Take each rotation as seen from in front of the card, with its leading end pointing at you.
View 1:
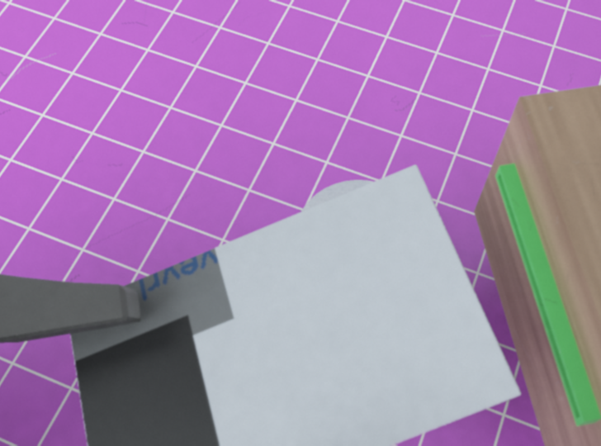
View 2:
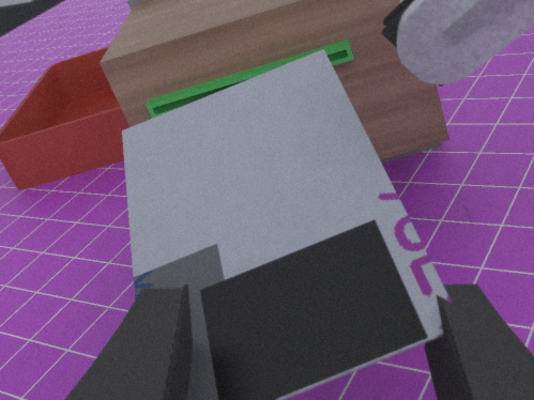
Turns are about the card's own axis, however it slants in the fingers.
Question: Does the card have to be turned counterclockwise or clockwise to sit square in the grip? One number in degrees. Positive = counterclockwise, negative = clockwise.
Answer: 18
